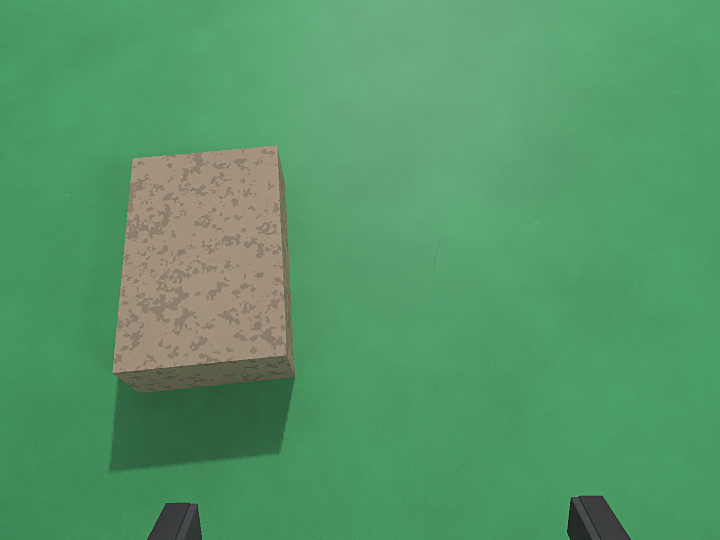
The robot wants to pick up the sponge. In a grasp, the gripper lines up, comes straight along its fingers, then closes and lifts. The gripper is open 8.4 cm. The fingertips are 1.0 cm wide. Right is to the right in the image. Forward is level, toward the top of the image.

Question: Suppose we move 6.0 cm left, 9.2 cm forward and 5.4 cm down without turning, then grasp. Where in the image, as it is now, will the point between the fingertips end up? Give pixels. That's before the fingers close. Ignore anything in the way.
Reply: [219, 269]

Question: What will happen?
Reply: It's held firmly, and lifts cleanly.

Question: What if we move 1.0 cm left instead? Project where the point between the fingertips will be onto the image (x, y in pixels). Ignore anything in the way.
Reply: [341, 517]

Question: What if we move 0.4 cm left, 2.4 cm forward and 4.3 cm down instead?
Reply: [366, 446]

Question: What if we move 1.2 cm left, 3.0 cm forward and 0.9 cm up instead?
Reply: [331, 379]

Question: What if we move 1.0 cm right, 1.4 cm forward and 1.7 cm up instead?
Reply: [431, 437]

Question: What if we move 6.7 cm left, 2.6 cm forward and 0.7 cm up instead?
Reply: [103, 396]

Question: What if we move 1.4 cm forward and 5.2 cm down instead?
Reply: [379, 483]
